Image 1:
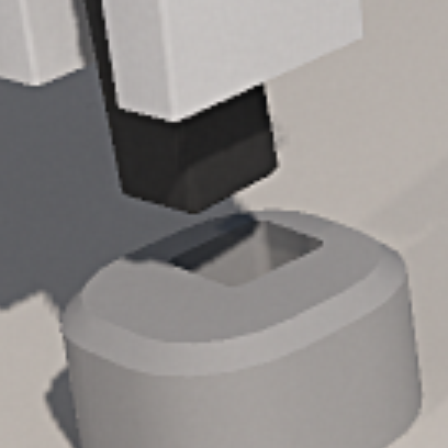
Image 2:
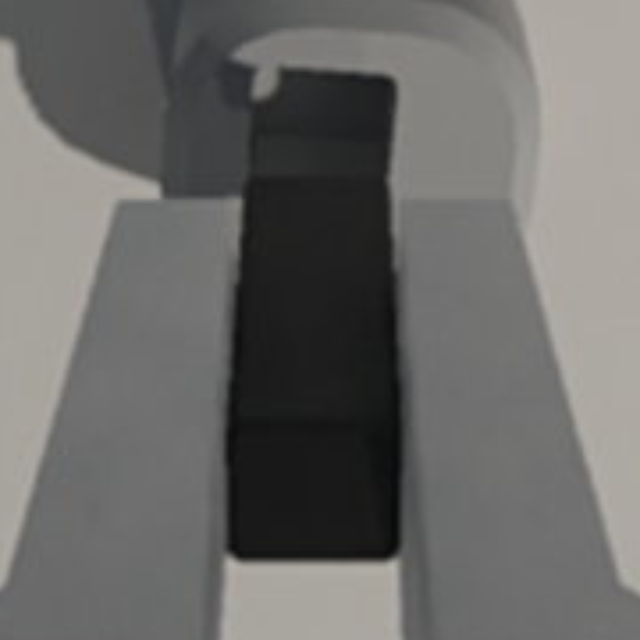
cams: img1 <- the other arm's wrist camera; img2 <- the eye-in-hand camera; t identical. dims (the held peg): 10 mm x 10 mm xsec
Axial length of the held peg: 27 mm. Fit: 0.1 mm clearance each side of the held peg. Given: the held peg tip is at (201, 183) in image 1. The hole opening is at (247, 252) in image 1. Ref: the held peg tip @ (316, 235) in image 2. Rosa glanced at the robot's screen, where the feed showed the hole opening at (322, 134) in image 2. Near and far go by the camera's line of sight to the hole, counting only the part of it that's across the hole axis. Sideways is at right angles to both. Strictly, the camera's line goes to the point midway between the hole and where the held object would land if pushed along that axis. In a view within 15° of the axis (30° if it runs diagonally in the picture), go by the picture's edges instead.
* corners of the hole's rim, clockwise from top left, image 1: (163, 261), (258, 217), (329, 242), (234, 289)
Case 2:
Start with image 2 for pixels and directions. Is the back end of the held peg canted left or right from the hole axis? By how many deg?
0°
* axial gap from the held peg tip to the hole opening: 8.1 mm
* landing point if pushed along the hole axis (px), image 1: (214, 267)
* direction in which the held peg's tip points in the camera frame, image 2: [-0.02, -0.37, 0.93]
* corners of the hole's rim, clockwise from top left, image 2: (255, 64), (400, 74), (387, 203), (245, 193)
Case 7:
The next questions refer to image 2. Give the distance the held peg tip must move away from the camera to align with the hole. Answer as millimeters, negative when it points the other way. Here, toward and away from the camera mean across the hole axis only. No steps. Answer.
-3.4
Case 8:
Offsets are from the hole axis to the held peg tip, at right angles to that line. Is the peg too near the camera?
No
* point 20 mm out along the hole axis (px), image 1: (217, 45)
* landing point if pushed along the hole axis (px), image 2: (317, 177)
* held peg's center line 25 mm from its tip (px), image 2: (314, 471)
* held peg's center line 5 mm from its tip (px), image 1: (192, 132)
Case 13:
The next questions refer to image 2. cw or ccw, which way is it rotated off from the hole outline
ccw
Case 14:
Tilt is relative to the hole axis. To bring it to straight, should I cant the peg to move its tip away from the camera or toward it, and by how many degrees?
Tip away from the camera, 2°
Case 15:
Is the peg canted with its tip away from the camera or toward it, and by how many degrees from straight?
Tip toward the camera, 2°
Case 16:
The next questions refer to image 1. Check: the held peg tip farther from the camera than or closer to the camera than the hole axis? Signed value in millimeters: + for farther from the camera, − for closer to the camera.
-1.8
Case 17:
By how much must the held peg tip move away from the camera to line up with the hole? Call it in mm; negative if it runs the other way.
1.8
